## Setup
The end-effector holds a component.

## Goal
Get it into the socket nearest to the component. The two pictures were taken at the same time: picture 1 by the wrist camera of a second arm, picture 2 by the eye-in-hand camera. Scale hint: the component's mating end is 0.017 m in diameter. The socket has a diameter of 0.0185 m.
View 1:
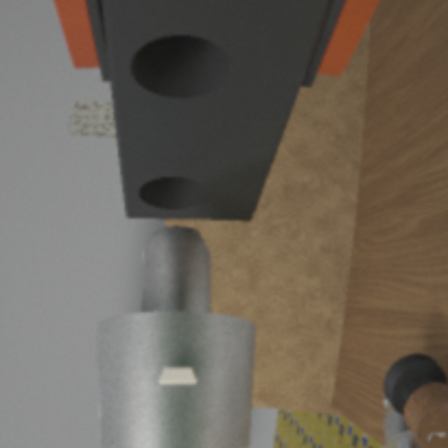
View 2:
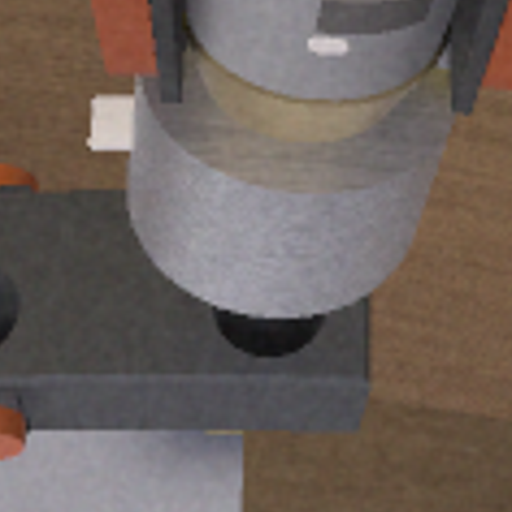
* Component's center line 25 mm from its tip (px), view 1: (175,330)
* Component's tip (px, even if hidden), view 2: (258,267)
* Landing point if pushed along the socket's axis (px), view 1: (177,190)
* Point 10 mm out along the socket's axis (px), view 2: (270,280)
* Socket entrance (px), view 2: (269,306)
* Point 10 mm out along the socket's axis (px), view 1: (172,227)
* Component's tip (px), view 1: (176,233)
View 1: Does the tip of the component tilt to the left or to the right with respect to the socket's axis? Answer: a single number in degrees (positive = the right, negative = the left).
+0.2
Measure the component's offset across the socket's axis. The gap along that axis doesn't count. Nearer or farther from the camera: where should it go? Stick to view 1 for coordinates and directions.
farther
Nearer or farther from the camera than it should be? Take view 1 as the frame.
nearer
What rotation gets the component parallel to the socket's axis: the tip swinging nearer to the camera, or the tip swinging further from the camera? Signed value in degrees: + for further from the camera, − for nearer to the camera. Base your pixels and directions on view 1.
+4.6
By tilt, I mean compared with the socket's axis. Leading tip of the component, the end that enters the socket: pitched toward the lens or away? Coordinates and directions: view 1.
Toward the lens
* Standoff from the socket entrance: 12 mm
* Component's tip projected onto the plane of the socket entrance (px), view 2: (258,301)
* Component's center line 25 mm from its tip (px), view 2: (275,186)
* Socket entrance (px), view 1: (173,194)
